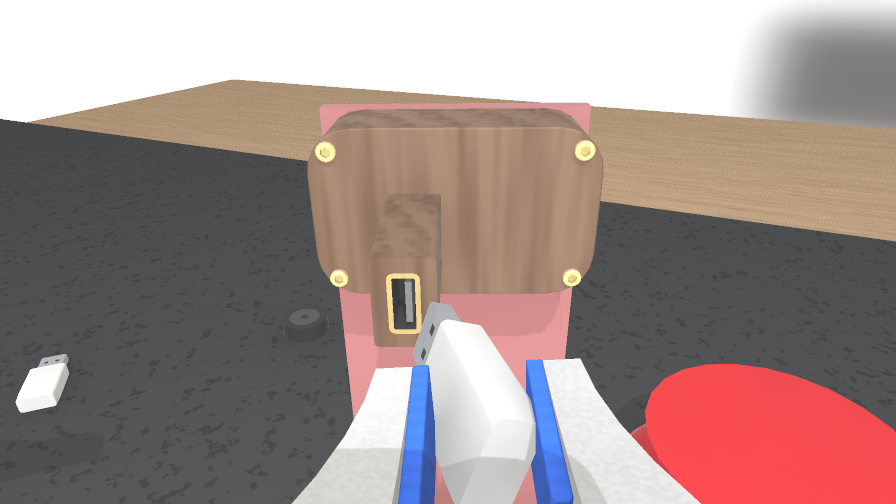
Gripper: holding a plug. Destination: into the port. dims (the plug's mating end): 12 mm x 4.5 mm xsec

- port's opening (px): (404, 304)
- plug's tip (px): (431, 329)
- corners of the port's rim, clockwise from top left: (391, 278), (414, 278), (416, 329), (394, 329)
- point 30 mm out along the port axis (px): (388, 406)
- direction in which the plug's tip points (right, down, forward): [-0.27, -0.37, 0.89]
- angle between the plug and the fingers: 16.8°
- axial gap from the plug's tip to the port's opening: 4.0 mm
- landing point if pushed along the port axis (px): (432, 318)
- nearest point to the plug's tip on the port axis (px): (402, 315)

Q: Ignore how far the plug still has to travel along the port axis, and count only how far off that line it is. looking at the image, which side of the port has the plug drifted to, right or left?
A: right

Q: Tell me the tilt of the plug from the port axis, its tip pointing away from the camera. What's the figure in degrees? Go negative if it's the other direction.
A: 5.9

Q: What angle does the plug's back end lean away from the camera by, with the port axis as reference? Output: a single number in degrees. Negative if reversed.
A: -5.9

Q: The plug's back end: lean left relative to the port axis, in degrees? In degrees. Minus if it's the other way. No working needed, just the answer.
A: -15.7

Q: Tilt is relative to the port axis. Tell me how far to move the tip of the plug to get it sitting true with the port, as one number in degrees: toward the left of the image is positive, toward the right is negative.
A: -15.7°

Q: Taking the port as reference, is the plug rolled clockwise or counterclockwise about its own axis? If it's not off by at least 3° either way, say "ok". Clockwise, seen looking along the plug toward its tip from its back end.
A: clockwise

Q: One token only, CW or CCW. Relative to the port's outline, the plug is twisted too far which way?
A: CW

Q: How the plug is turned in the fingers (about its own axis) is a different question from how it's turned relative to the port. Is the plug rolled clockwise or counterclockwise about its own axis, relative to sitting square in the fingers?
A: clockwise

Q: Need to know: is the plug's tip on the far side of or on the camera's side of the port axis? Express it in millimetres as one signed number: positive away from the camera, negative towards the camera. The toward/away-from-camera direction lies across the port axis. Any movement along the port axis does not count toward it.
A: 2.6
